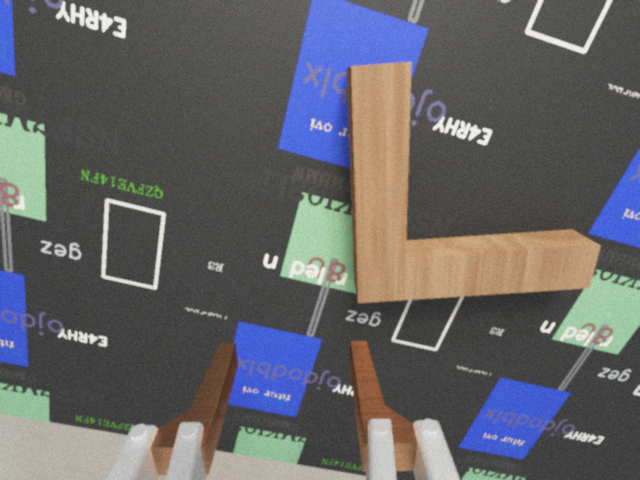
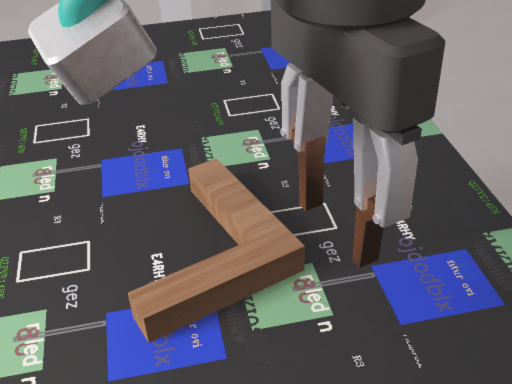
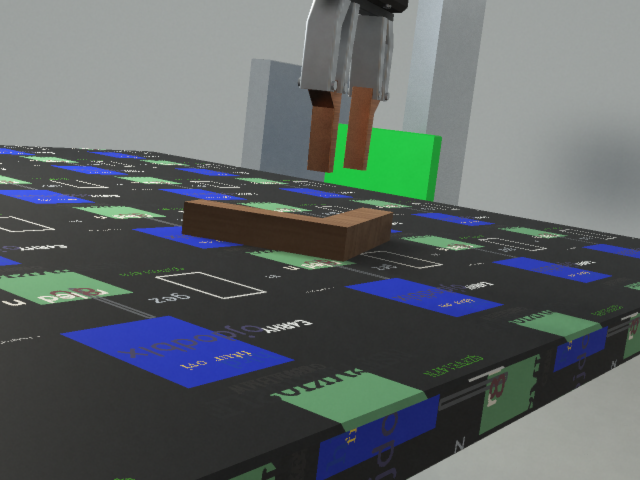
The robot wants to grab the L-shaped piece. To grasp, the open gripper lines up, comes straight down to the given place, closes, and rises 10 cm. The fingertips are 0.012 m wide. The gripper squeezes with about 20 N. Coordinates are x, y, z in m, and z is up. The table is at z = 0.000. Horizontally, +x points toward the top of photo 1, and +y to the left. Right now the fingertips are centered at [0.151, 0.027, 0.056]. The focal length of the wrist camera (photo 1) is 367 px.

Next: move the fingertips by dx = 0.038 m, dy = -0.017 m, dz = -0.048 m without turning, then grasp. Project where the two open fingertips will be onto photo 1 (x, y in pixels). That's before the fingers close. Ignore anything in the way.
[283, 228] and [377, 226]

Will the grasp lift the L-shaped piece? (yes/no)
no
